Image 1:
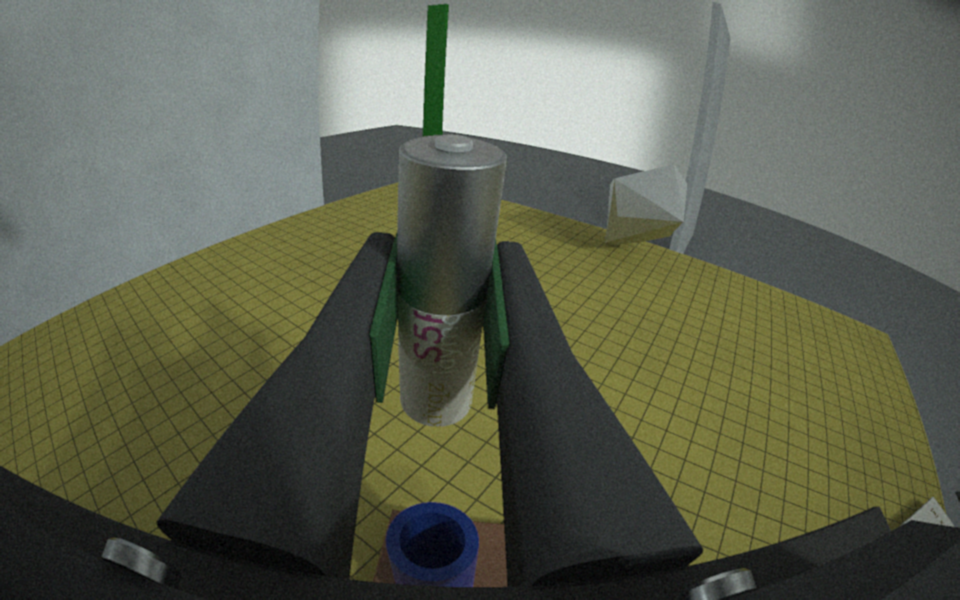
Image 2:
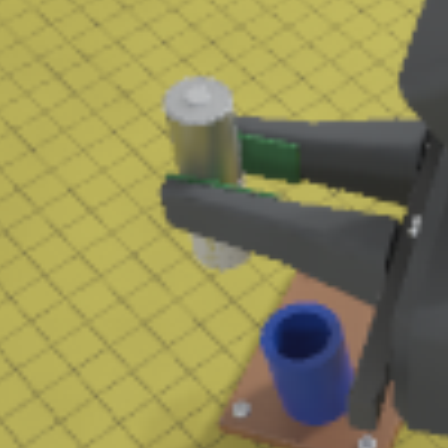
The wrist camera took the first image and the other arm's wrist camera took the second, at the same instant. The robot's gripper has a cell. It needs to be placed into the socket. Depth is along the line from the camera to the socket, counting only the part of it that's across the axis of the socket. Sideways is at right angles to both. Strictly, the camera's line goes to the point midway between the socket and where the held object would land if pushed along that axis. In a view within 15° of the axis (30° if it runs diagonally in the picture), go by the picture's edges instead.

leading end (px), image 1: (435, 399)
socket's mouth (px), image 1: (432, 539)
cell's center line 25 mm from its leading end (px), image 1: (441, 299)
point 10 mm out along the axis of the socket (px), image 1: (431, 519)
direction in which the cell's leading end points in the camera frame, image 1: [-0.10, 0.80, 0.60]
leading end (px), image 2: (223, 248)
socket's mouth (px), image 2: (301, 335)
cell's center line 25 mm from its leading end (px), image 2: (211, 179)
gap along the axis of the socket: 34 mm
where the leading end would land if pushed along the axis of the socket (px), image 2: (253, 326)
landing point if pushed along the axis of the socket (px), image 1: (436, 493)
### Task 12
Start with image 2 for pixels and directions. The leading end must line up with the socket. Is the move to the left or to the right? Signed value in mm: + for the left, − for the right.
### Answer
-11
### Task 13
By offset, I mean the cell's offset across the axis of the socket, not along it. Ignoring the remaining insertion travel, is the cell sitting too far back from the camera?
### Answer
Yes.
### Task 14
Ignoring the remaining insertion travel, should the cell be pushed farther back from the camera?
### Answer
No.
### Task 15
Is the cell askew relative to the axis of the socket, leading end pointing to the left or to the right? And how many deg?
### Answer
left, 7°
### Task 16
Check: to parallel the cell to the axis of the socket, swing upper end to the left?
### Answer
yes
